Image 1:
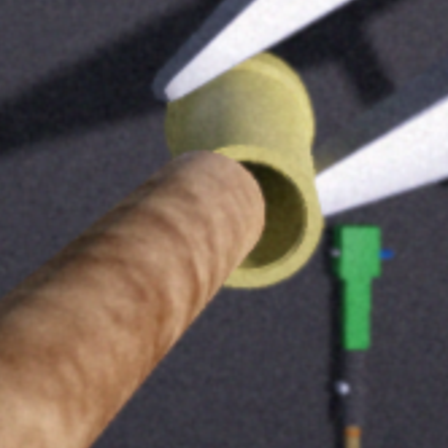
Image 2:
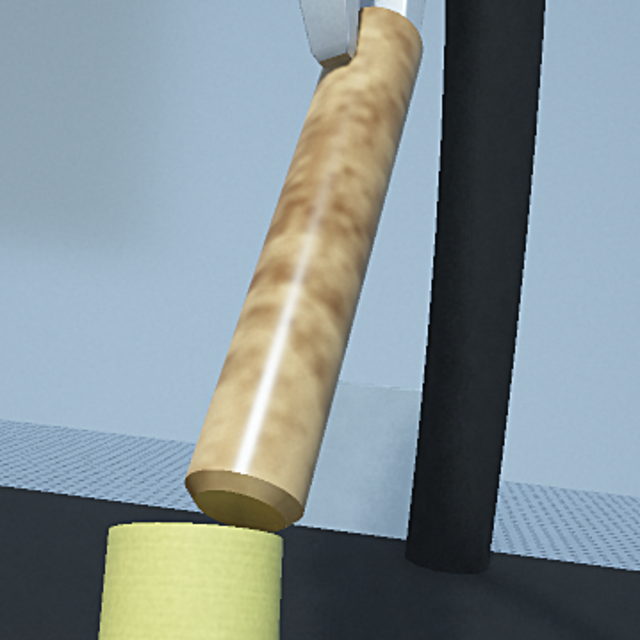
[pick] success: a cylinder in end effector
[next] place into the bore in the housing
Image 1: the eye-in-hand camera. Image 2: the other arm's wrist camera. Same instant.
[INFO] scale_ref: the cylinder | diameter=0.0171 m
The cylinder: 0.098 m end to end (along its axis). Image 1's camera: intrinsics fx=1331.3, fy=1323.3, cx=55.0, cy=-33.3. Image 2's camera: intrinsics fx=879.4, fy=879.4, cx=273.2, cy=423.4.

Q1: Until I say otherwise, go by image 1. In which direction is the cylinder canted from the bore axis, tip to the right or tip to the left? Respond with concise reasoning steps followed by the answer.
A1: Tip at (211, 203)
50 mm back along its center line: (82, 331)
If it were straight, that would be at (211, 385)
The difference has a component of 128.7 px to the left
At about 8.99 px/mm, that's 128.7 / 8.99 = 14.3 mm
Its back end leans asin(14.3 / 50) = 17° that way, so its tip points to the right
Final answer: right
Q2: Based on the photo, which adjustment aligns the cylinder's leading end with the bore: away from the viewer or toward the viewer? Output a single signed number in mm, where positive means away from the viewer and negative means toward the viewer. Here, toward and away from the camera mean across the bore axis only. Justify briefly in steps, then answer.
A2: Image 1: tip at (211, 203), bore at (243, 217)
Image 2: tip at (239, 511), bore at (196, 535)
Let g be the gap along the axis, d the offset away from image 1's camera, and s the offset to the right in image 1
s ≈ -4.7 mm
In image 1 it looks -2.2 mm out along the axis: 0.41 g + 0.91 d + 0.03 s = -2.2
In image 2 it looks 3.5 mm out along the axis: 0.99 g - 0.06 d + 0.11 s = 3.5
Solving: g = 3.8 mm, d = -4.0 mm
Final answer: 4.0
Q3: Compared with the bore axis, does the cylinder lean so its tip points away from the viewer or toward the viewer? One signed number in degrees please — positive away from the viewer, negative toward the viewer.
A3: 6
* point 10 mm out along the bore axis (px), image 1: (245, 246)
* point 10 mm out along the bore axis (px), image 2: (201, 462)
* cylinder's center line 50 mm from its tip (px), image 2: (321, 235)
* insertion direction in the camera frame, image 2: [-0.05, 0.97, -0.25]
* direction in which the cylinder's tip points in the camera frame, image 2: [-0.25, 0.86, -0.45]
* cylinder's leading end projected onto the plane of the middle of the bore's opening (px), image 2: (238, 540)
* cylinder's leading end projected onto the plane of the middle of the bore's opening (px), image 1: (211, 193)
